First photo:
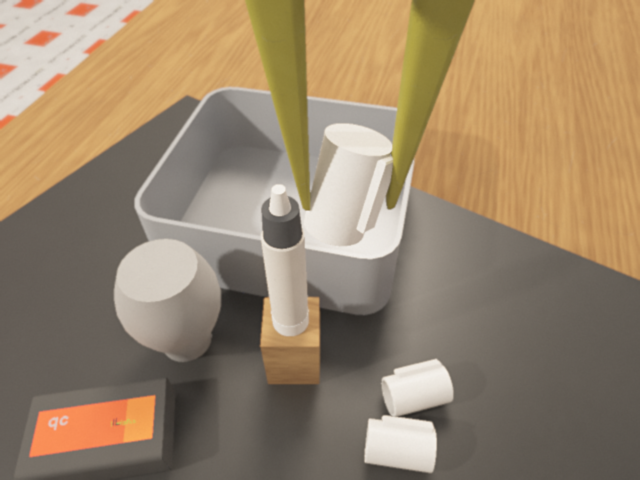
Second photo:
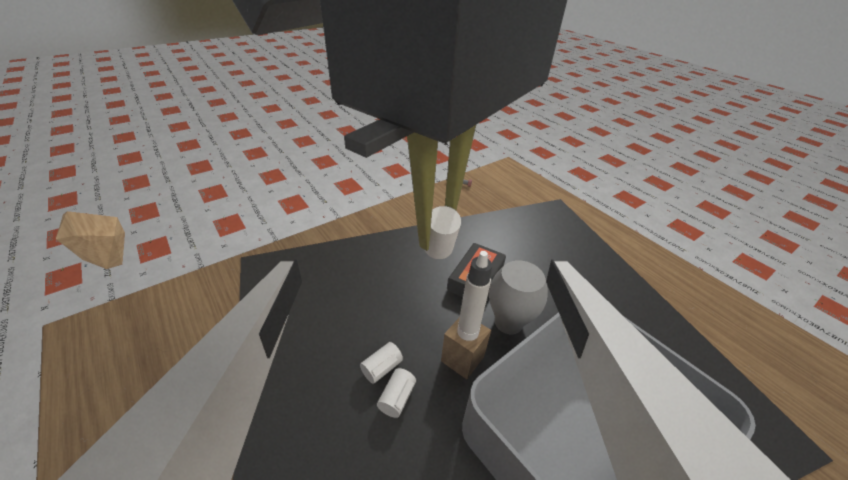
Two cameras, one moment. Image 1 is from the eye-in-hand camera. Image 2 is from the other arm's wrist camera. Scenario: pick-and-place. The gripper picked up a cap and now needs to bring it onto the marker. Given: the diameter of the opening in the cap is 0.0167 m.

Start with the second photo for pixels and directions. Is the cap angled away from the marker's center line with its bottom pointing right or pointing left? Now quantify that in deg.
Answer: left, 5.7 degrees

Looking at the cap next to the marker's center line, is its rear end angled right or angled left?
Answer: right

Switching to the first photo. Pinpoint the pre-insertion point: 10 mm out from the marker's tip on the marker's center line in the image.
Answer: (276,167)

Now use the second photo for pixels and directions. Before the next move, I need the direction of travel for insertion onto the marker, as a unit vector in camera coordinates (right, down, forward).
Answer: [-0.04, 0.75, 0.66]

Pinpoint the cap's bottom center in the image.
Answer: (438,246)

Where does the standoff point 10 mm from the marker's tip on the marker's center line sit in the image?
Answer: (486,241)

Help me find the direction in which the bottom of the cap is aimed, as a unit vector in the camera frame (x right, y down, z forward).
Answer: [-0.09, 0.51, 0.86]

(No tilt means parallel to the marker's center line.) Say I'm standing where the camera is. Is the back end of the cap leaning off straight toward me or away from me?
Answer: Toward

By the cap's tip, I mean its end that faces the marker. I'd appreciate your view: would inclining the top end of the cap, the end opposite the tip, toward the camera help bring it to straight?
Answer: No

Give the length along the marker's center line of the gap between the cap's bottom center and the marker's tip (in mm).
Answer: 5.5 mm

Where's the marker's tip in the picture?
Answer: (483,253)

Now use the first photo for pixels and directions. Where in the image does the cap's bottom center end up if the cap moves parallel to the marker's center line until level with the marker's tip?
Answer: (333,239)

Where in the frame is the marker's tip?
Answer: (278,189)

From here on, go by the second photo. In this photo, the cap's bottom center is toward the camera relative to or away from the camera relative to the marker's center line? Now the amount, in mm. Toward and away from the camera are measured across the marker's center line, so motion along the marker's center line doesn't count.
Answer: toward, 5.6 mm

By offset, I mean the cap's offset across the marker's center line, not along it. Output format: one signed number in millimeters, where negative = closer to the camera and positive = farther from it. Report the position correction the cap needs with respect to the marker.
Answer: 5.6

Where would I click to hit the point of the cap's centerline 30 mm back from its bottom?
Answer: (444,220)

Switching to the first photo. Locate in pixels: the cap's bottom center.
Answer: (333,228)

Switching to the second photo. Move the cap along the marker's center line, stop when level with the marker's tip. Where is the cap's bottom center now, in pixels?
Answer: (437,252)
